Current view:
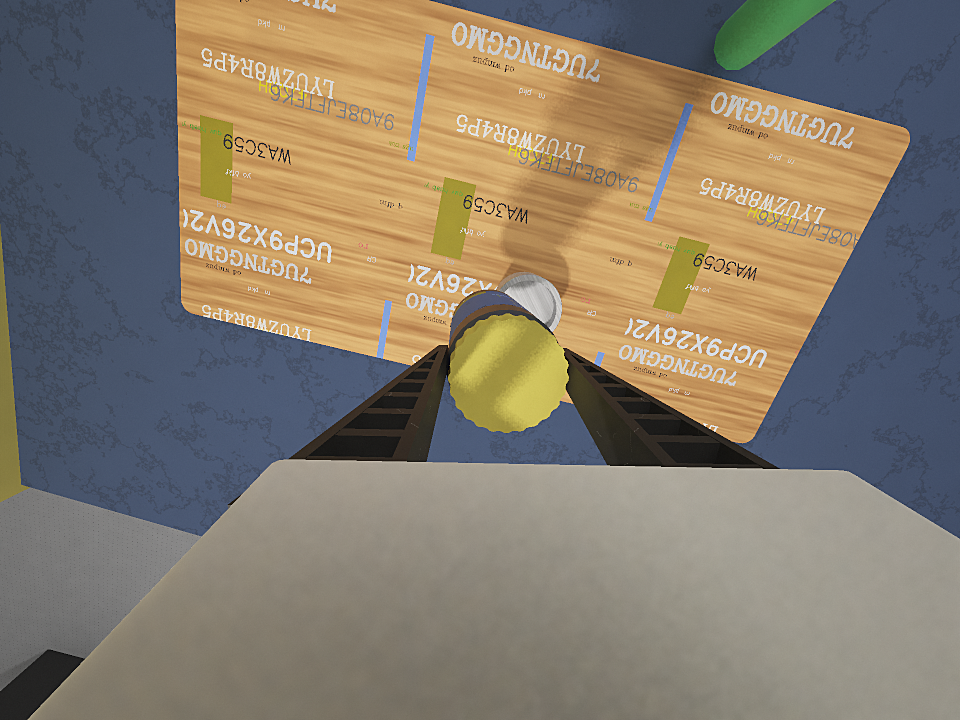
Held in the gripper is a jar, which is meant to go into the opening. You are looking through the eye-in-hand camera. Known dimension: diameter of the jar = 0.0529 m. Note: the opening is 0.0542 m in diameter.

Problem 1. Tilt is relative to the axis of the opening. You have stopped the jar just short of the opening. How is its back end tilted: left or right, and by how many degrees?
Right, 6°
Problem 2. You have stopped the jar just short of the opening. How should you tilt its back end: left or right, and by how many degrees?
Left, 6°
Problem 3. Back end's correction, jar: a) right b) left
b
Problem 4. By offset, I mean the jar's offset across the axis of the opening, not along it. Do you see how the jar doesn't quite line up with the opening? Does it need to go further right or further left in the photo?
It needs to go further right.
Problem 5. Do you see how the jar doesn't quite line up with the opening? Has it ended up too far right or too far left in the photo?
It's ended up too far left.
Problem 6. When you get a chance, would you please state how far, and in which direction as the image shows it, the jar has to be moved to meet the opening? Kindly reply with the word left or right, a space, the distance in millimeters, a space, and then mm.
right 35.4 mm
